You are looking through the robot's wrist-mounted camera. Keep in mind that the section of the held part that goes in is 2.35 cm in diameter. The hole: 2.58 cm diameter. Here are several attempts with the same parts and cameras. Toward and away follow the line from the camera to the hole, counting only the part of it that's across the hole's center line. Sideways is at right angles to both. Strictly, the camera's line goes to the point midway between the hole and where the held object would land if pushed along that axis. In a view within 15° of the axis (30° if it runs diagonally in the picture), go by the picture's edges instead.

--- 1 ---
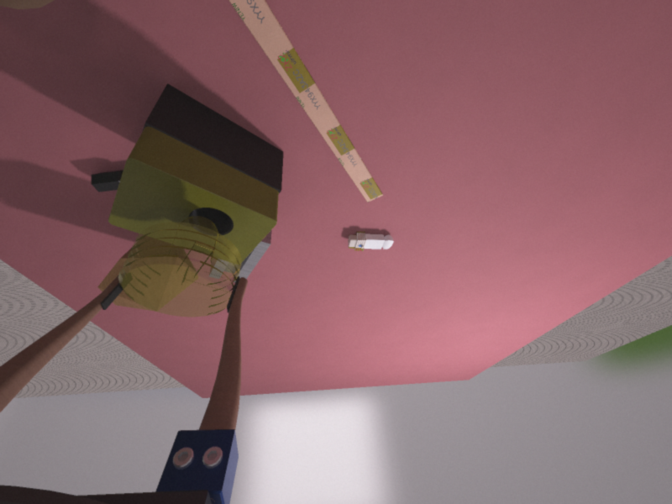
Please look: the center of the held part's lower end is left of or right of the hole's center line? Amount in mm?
5.8 mm left
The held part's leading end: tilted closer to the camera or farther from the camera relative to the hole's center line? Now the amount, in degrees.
2° farther
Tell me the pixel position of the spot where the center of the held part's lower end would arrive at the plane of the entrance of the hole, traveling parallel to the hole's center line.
(201, 222)

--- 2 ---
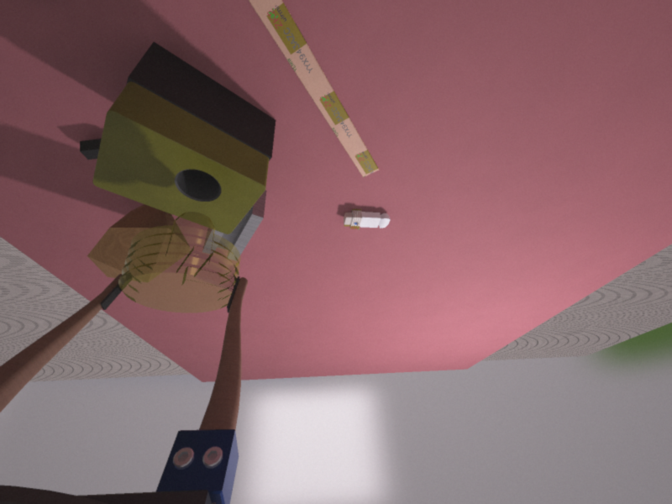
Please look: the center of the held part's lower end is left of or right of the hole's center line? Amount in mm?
4.1 mm right
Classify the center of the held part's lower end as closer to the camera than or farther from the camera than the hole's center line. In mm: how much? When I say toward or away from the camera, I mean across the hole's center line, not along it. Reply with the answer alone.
9.9 mm farther
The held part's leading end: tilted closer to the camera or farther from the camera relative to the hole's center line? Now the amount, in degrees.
2° closer
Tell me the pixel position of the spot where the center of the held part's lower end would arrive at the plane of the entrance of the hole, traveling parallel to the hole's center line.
(202, 198)

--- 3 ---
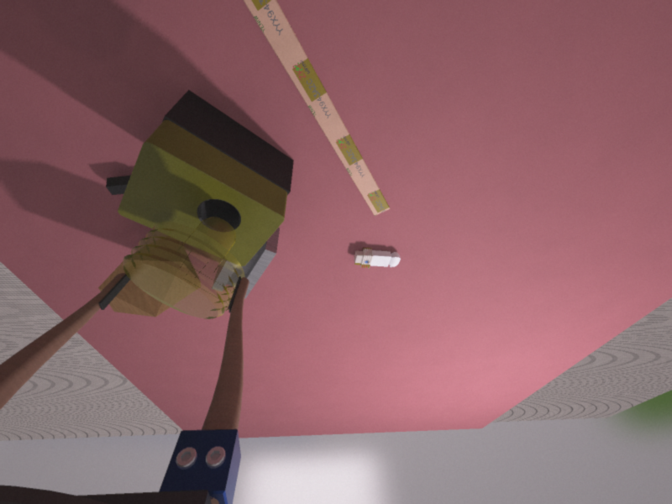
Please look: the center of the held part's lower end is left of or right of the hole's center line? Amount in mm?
3.8 mm right
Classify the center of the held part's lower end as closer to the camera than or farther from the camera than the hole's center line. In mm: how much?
0.3 mm farther
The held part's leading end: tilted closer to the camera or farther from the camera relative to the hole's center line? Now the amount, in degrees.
16° closer
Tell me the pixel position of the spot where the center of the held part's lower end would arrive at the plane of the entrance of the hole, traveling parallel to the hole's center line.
(225, 218)

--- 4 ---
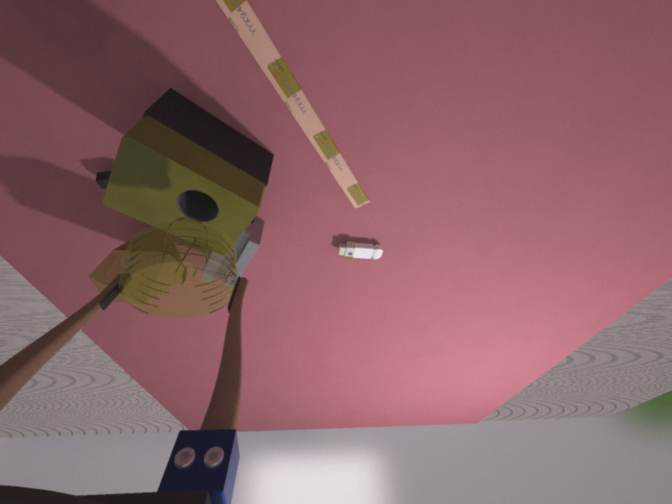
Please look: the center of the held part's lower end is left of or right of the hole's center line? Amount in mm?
0.2 mm right
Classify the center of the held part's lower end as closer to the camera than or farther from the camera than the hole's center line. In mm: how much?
0.3 mm closer
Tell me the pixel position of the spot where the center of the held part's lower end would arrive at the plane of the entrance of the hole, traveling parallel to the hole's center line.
(198, 206)

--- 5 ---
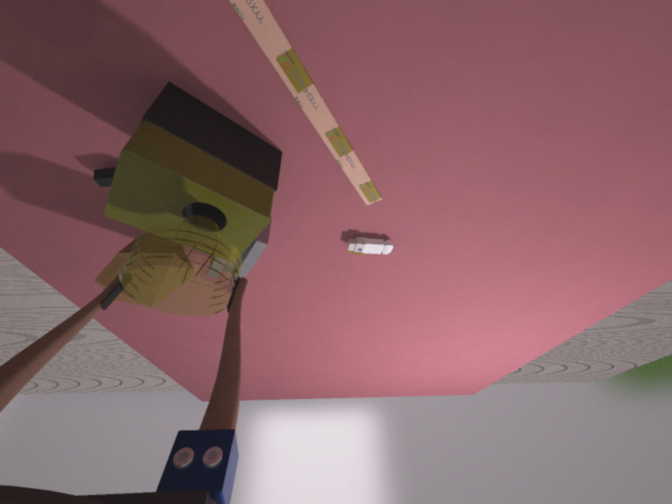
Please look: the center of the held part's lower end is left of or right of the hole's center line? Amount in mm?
0.0 mm
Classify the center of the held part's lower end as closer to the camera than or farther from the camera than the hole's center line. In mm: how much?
0.0 mm
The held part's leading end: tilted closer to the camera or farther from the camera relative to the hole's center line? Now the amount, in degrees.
0°
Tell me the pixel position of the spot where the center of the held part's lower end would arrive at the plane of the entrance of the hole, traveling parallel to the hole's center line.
(205, 217)

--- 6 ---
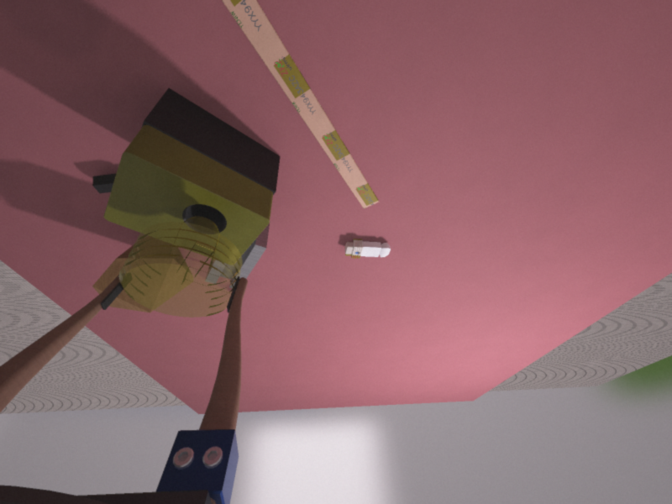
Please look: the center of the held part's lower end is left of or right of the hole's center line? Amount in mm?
0.3 mm left
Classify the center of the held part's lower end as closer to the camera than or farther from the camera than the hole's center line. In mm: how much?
0.7 mm closer
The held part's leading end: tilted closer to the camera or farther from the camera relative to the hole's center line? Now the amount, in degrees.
0°
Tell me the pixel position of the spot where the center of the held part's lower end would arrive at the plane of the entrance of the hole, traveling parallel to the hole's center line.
(204, 219)

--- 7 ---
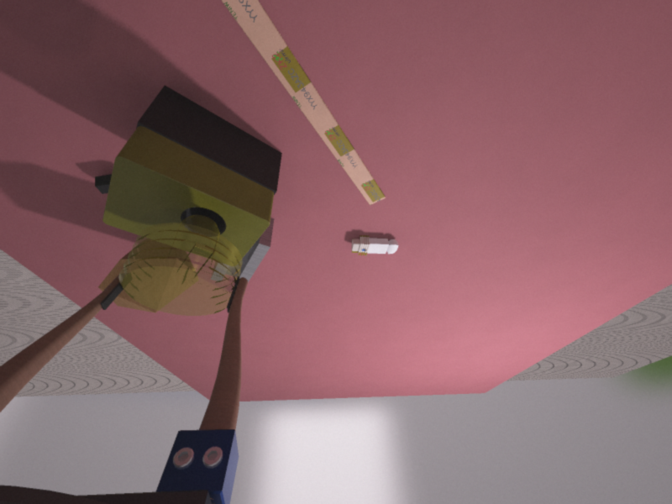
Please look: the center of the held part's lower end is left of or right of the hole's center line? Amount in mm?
0.8 mm left
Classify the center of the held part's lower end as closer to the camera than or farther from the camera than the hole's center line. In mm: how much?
0.1 mm closer
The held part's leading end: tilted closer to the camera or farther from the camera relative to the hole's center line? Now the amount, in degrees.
0°
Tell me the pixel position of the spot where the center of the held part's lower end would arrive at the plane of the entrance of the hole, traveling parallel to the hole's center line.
(202, 222)

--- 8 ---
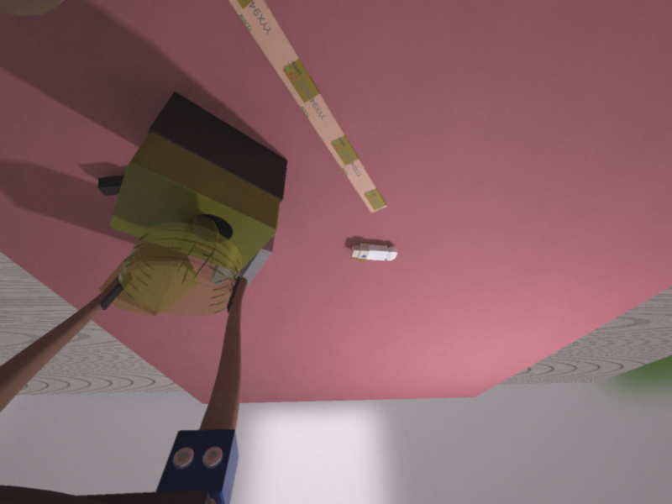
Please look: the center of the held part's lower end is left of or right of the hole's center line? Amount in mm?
6.4 mm left
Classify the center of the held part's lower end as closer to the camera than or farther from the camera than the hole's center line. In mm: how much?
0.8 mm closer
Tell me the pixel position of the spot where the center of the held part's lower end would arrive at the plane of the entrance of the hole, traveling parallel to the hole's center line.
(201, 225)
